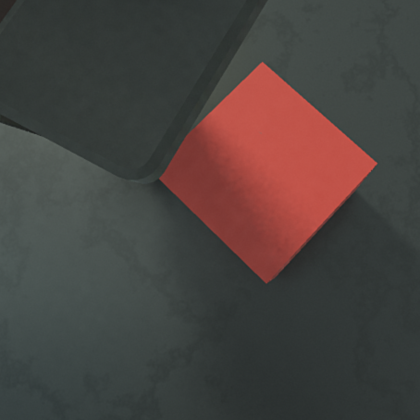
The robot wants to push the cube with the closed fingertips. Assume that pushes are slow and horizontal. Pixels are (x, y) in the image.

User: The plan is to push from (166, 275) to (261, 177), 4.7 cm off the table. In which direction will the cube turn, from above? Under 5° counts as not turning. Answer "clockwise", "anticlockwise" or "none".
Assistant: none
